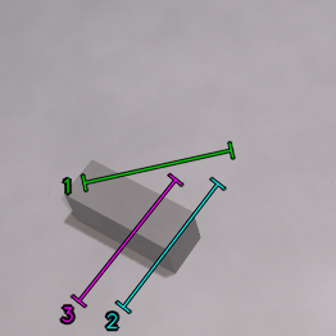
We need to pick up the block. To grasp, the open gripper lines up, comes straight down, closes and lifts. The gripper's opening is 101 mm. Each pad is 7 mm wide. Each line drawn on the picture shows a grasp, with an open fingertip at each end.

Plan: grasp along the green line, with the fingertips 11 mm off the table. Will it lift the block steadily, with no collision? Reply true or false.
false
